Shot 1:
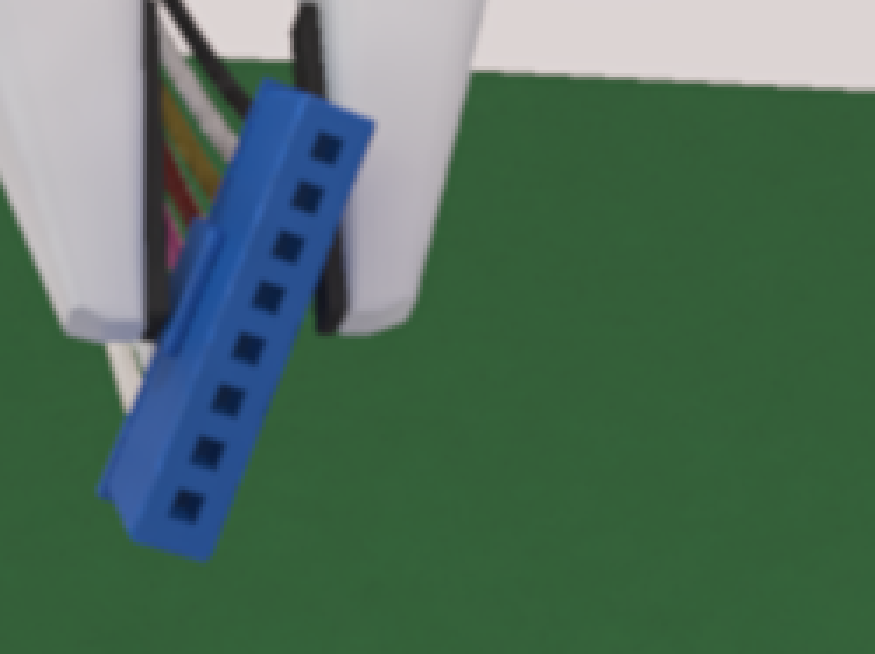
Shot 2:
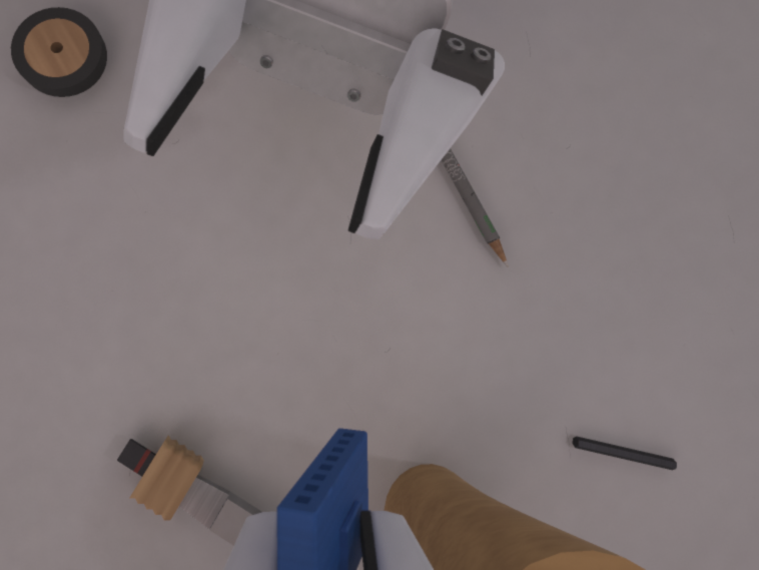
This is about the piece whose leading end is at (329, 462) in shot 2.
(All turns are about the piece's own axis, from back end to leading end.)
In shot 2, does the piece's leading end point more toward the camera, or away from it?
Toward

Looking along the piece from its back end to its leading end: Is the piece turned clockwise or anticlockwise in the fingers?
Anticlockwise

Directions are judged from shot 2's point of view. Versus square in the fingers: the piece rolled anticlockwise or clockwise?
Clockwise
